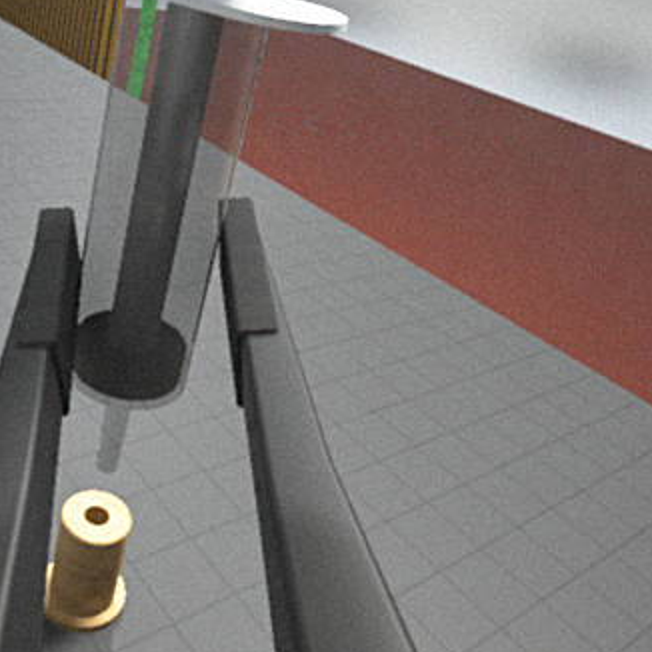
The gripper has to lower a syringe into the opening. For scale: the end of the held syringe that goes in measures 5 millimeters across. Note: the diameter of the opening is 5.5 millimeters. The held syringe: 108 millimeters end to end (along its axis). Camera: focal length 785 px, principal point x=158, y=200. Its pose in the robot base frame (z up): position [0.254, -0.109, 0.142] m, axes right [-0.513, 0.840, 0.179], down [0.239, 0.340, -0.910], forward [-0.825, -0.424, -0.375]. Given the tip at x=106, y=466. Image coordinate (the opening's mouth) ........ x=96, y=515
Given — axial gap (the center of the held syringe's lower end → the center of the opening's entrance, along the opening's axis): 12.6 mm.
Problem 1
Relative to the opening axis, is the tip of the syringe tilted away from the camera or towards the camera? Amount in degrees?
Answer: 0°
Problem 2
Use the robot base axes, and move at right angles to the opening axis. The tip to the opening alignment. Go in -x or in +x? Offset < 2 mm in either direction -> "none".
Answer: none
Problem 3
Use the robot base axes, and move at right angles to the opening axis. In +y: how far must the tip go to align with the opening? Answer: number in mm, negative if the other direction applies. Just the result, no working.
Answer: 0.0
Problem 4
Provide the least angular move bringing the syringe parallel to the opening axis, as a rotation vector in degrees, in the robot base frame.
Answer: [0, 0, 0]
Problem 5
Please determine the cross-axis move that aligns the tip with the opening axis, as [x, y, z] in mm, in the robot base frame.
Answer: [0.1, 0.0, 0.0]
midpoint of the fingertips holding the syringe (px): x=148, y=237
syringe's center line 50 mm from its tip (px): x=151, y=239
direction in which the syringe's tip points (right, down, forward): [-0.18, 0.91, 0.37]
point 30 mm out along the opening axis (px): x=120, y=394
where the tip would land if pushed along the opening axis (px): x=97, y=515
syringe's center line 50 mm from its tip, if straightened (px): x=151, y=239
